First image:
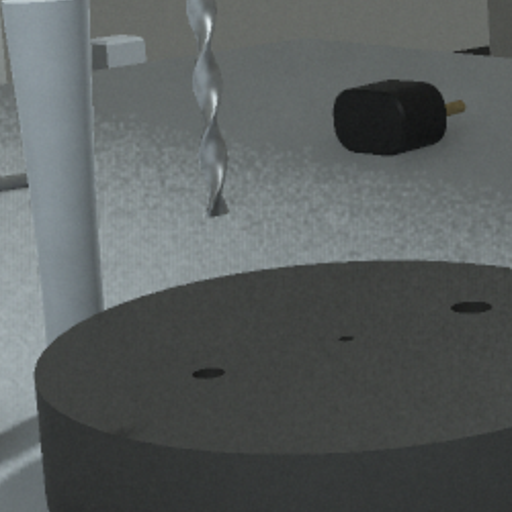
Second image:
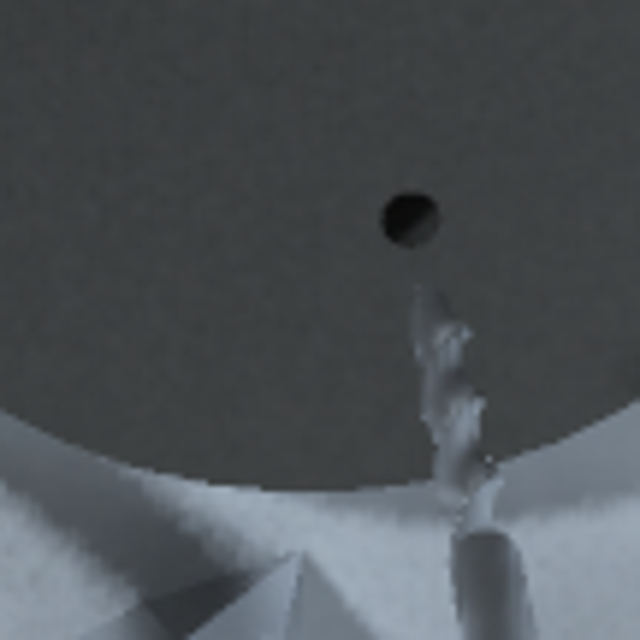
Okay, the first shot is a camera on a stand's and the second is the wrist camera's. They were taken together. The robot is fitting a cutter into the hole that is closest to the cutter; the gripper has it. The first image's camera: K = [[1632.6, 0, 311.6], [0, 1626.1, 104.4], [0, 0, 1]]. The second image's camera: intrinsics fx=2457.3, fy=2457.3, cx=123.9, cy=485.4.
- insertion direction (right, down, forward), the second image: [0.03, -0.48, 0.88]
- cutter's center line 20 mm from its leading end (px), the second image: [459, 426]
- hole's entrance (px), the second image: [410, 220]
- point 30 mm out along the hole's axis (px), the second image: [438, 370]

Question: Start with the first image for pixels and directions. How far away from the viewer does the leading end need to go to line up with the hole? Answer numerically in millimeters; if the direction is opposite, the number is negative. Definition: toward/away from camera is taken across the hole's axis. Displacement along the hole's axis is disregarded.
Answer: 0
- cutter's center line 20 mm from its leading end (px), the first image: [207, 89]

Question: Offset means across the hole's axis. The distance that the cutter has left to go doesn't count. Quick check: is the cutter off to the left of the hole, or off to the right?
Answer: It's off to the right.

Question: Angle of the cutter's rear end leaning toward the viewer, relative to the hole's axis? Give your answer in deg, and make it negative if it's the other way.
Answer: 0.0
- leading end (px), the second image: [436, 307]
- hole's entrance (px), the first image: [208, 373]
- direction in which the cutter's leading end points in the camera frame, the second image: [0.03, -0.48, 0.88]
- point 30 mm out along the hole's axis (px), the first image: [194, 191]
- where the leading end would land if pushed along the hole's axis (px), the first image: [229, 370]
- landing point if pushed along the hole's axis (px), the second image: [412, 183]
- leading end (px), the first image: [217, 214]

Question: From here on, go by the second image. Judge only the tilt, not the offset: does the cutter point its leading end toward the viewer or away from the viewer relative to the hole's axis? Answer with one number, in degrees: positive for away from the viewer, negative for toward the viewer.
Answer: 0.0
